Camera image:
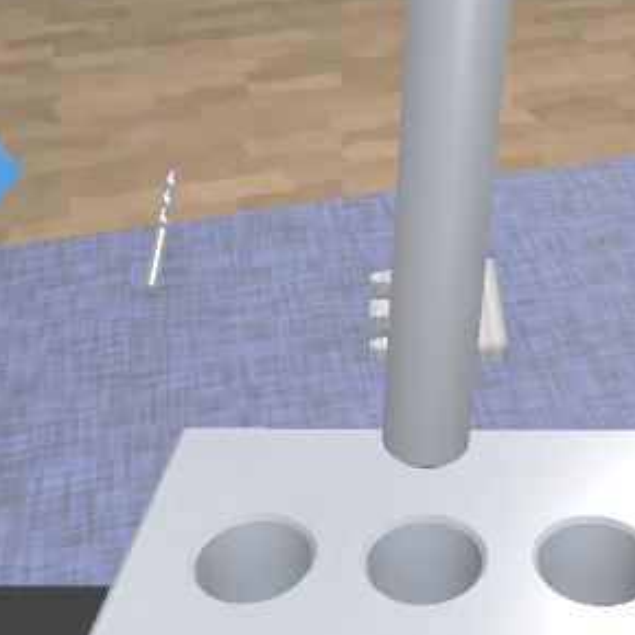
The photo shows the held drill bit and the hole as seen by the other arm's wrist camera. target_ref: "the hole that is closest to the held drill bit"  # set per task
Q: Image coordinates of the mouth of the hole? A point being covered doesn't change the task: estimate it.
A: (424, 557)
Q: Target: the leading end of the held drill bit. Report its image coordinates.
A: (425, 446)
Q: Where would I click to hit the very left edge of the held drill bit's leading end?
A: (390, 445)
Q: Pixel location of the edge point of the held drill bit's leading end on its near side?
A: (425, 468)
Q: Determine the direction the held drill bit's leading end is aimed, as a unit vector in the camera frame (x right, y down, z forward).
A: [-0.08, 0.93, 0.37]
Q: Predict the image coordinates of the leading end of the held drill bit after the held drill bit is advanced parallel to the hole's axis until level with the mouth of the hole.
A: (426, 531)
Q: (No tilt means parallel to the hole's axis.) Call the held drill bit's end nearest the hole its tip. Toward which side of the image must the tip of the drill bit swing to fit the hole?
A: Right
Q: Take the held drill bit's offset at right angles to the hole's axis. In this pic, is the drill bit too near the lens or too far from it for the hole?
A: Too far
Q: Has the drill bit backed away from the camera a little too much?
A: Yes
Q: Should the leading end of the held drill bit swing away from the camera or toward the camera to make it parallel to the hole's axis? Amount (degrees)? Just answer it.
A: 0 degrees
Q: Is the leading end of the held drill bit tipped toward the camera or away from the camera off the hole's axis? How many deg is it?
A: 0 degrees
